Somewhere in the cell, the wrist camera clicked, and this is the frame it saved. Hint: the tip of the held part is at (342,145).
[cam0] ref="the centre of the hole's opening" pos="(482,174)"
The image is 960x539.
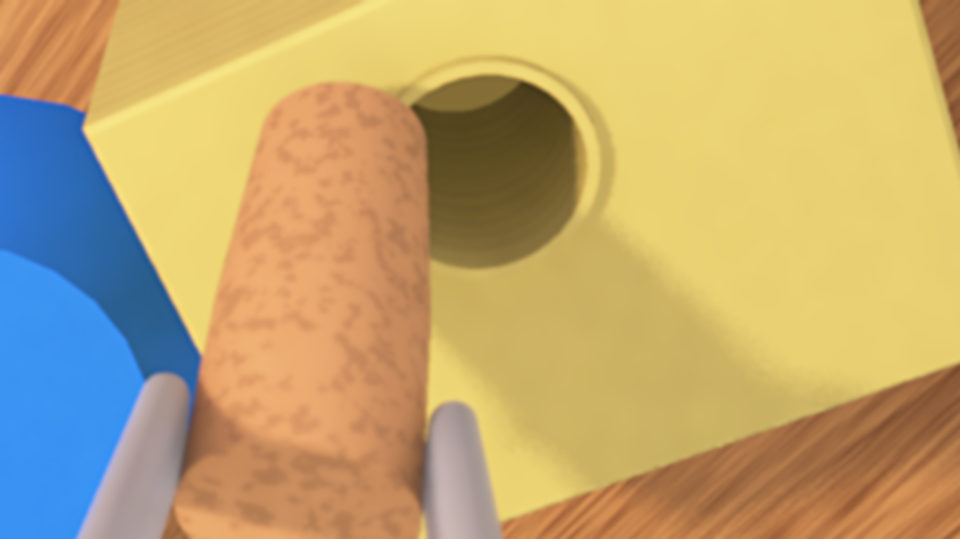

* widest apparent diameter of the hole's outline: 212 px
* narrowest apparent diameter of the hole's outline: 191 px
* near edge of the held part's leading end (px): (329,81)
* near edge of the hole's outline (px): (474,74)
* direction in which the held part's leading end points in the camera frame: [0.14, -0.83, 0.54]
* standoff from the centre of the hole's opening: 3.3 mm
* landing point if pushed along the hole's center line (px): (342,132)

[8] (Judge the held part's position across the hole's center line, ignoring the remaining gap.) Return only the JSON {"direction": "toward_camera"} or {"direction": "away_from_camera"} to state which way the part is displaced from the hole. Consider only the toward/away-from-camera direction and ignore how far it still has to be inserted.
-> {"direction": "toward_camera"}

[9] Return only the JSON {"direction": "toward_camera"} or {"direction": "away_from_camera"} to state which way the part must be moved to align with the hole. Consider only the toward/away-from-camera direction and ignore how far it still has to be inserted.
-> {"direction": "away_from_camera"}

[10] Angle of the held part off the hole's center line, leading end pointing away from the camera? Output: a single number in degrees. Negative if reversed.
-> -21

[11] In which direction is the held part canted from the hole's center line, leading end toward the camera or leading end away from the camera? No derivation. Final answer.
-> toward

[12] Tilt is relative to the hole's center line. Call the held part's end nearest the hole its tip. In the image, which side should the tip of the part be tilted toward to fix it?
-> Left

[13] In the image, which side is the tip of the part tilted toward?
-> Right

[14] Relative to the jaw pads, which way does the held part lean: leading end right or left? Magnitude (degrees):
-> right, 1°
